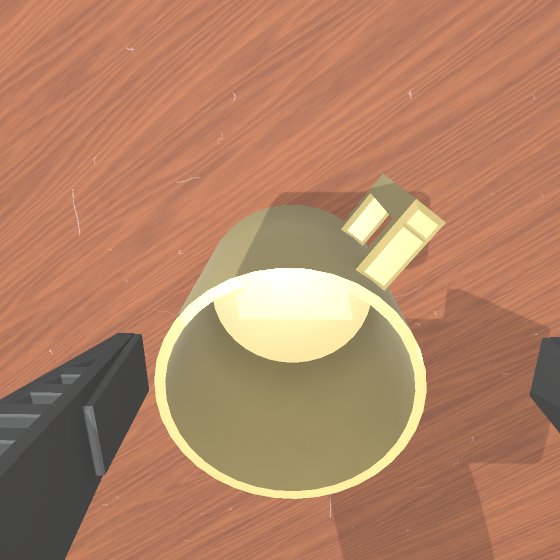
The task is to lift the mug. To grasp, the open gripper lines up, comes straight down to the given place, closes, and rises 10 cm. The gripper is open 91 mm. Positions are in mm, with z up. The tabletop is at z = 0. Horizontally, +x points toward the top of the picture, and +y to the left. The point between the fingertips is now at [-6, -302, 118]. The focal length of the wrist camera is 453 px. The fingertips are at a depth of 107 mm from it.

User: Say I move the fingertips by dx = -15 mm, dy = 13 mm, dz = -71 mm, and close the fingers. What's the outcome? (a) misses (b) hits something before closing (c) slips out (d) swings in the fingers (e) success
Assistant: e

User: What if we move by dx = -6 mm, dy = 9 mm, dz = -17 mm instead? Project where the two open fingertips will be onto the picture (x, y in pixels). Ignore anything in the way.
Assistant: [133, 347] and [464, 351]

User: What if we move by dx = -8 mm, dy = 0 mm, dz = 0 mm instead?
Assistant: [149, 390] and [527, 395]

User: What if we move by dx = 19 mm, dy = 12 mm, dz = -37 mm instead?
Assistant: [138, 242] and [445, 243]

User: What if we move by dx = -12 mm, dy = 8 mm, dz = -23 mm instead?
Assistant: [146, 356] and [459, 359]

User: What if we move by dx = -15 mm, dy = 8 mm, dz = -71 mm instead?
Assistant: [185, 300] and [416, 302]
